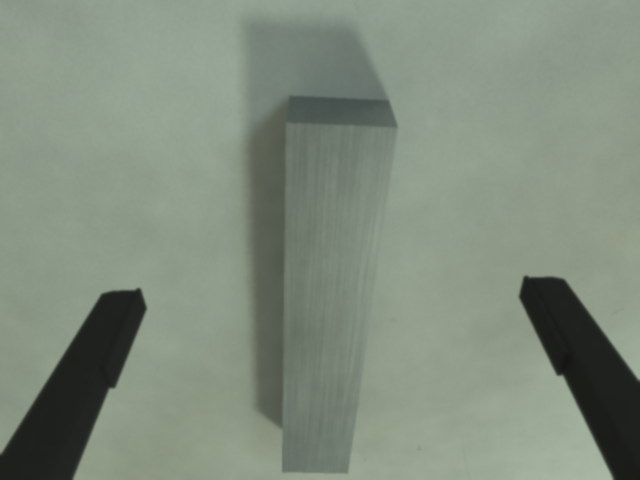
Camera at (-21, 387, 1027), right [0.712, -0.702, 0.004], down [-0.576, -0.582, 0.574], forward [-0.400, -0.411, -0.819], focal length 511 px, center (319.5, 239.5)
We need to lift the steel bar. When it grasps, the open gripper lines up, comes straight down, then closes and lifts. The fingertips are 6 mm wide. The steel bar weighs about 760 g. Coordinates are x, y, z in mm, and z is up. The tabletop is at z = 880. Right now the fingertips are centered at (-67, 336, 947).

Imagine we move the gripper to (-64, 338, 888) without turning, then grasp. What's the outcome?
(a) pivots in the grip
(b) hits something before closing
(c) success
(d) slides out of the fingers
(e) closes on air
a

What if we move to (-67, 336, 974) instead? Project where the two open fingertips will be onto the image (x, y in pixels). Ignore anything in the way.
(97, 411) and (576, 397)

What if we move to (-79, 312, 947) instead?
(199, 380) and (530, 370)

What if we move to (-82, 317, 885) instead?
(218, 229) and (451, 221)
